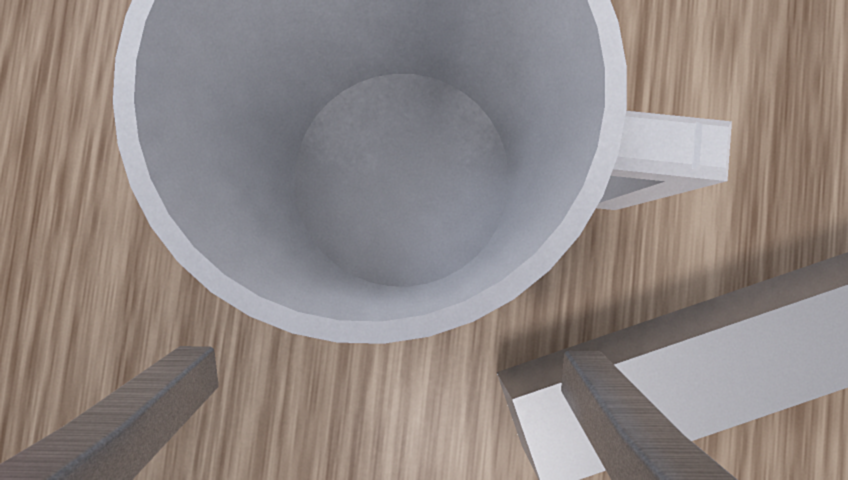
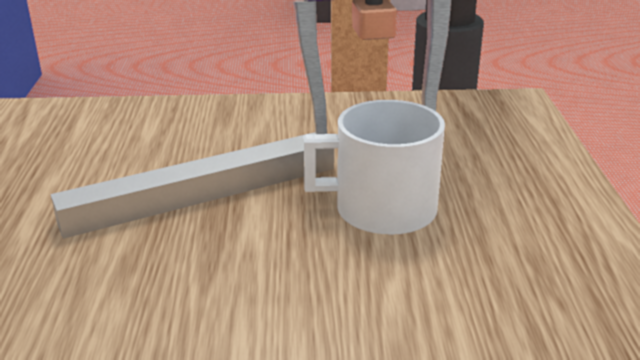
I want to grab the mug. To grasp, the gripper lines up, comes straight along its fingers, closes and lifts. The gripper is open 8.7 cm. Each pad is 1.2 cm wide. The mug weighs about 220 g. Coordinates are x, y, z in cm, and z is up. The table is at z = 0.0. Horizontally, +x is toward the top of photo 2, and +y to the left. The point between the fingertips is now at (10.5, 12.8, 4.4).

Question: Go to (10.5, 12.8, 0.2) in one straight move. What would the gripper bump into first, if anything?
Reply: The steel bar
